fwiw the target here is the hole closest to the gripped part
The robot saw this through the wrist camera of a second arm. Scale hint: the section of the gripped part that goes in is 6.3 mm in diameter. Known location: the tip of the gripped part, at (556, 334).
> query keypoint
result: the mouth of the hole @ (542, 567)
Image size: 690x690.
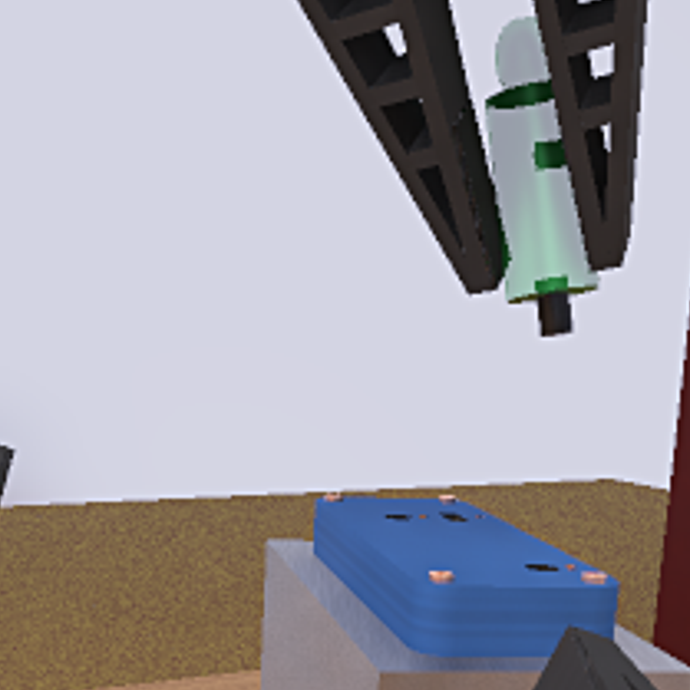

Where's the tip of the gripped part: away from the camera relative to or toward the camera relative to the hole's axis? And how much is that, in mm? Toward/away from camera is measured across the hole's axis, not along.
Can't tell exactly from this view: somewhere between 12.0 mm toward and 3.0 mm away. I'd look again from closer, or from another side.
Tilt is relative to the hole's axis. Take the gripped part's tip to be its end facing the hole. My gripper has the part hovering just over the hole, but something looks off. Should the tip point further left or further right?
Further left.
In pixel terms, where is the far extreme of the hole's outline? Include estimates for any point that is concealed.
(542, 564)
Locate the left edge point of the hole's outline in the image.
(525, 566)
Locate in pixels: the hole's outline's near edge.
(541, 570)
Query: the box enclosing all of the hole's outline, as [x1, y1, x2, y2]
[525, 564, 559, 571]
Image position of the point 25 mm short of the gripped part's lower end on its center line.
(543, 206)
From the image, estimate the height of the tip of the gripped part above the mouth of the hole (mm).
46.9
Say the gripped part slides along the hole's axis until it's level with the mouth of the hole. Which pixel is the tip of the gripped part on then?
(535, 567)
